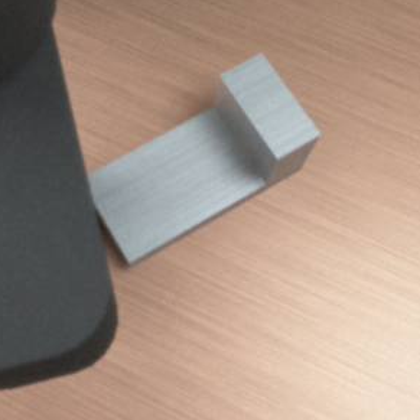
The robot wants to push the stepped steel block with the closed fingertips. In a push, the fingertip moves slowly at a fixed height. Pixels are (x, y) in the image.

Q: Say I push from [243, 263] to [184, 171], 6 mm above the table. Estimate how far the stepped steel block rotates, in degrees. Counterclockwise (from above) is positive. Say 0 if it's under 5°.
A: -38
